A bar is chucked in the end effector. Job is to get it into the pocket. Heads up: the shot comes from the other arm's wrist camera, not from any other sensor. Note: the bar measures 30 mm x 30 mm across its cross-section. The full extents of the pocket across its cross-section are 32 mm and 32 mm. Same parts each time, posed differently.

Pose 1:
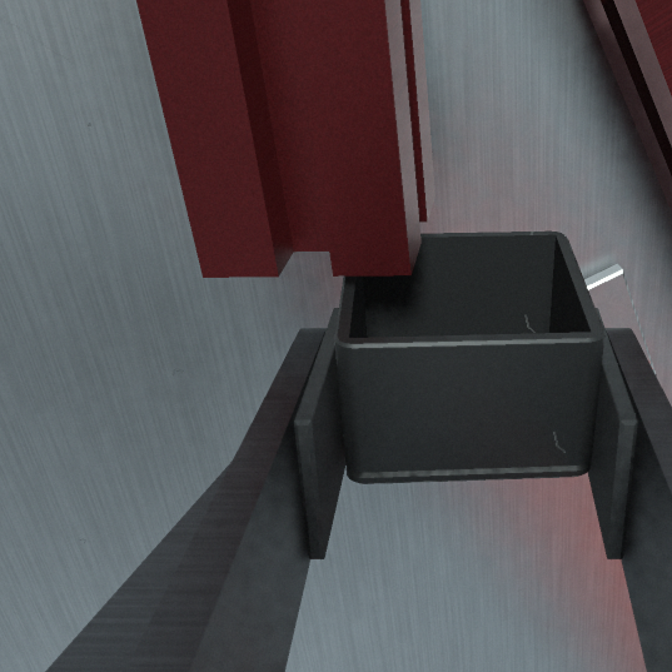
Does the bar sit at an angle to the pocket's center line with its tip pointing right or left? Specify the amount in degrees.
Right, 3°
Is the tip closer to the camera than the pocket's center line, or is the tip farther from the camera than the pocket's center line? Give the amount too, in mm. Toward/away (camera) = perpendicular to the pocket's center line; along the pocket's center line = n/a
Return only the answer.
Farther, 11.8 mm
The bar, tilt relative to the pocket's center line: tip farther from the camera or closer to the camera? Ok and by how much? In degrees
0°
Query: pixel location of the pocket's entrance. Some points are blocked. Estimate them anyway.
x=464, y=280
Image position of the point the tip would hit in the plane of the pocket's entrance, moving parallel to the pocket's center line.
x=330, y=251
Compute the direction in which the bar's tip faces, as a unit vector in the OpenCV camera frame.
[0.05, 0.85, 0.53]
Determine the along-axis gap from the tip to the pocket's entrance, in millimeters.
3.0 mm

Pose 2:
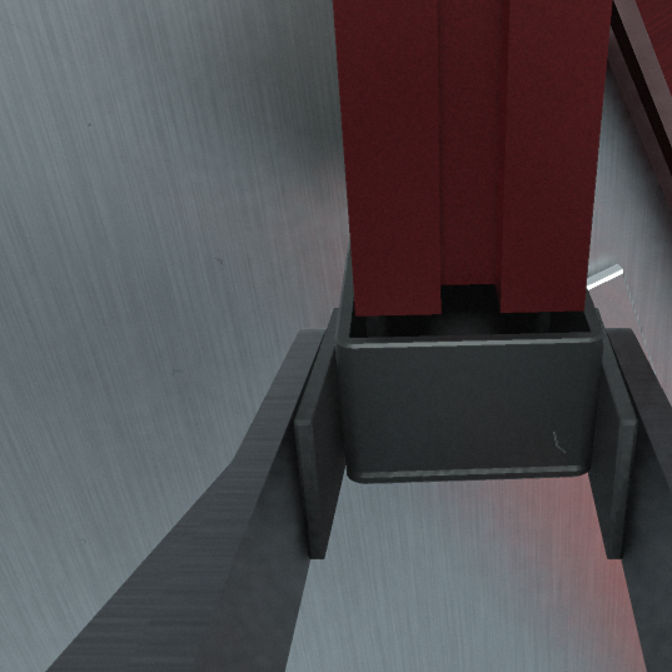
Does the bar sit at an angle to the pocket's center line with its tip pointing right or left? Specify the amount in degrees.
0°
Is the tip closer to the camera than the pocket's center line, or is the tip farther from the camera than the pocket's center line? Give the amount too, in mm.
0.0 mm
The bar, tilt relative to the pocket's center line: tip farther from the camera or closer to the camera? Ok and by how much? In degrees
0°
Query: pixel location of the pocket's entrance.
x=464, y=280
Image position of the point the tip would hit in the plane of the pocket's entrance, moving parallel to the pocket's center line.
x=464, y=280
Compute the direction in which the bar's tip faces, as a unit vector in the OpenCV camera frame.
[-0.01, 0.85, 0.53]
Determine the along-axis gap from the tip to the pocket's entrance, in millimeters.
2.7 mm

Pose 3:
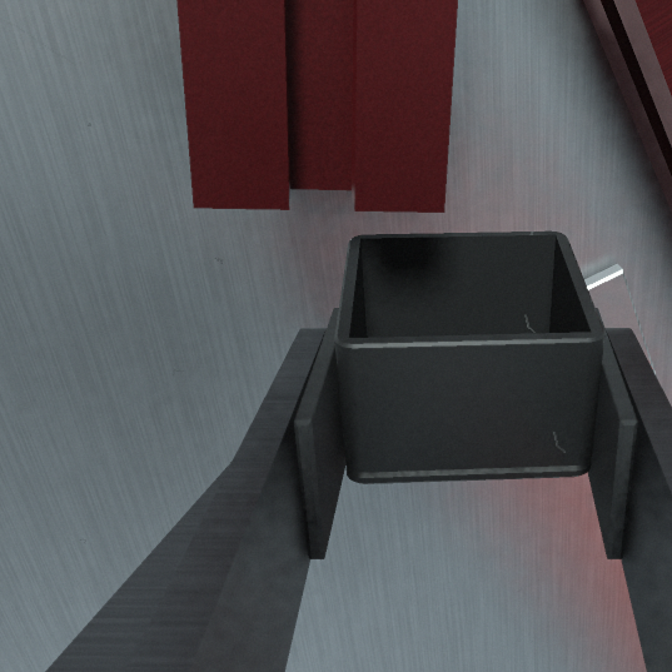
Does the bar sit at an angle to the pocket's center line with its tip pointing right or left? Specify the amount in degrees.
Left, 4°
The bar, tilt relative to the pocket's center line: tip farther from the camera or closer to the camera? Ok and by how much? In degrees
Closer, 4°
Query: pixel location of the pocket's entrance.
x=464, y=280
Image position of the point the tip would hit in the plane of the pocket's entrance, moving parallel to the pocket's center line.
x=329, y=282
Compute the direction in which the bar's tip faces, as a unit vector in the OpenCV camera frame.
[-0.07, 0.88, 0.47]
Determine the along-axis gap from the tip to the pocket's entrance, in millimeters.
16.2 mm
